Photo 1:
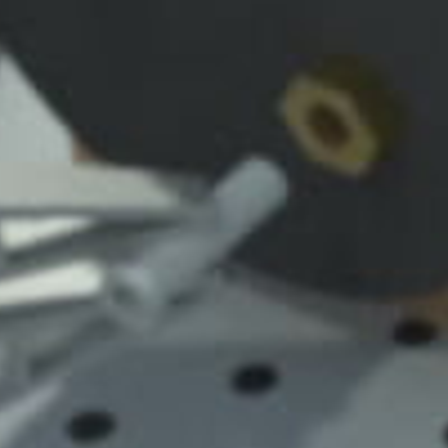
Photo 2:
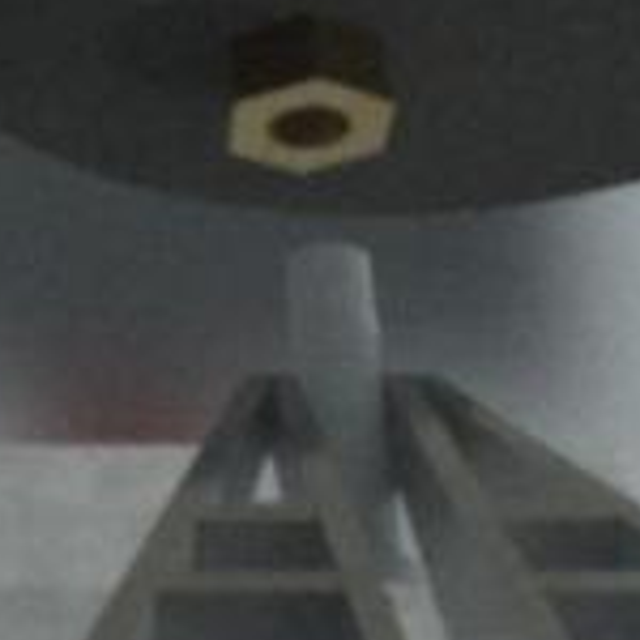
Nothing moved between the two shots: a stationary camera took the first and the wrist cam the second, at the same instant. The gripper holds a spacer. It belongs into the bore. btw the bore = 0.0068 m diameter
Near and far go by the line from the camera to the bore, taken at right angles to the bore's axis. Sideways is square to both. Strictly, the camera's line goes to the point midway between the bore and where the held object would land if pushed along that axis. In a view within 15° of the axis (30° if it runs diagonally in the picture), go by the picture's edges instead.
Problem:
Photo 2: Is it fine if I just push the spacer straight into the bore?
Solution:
Yes. It's lined up and straight, so guide it straight in.
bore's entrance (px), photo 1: (328, 126)
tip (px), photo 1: (265, 180)
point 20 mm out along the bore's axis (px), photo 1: (220, 222)
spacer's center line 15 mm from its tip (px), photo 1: (183, 253)
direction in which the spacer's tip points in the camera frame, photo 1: [0.50, -0.56, 0.66]
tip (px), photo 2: (326, 262)
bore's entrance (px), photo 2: (309, 127)
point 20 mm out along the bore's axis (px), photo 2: (335, 367)
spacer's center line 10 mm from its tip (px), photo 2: (340, 389)
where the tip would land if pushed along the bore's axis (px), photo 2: (312, 127)
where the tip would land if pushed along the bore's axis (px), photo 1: (327, 125)
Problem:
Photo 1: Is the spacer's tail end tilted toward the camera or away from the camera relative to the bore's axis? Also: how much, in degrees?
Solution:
0°
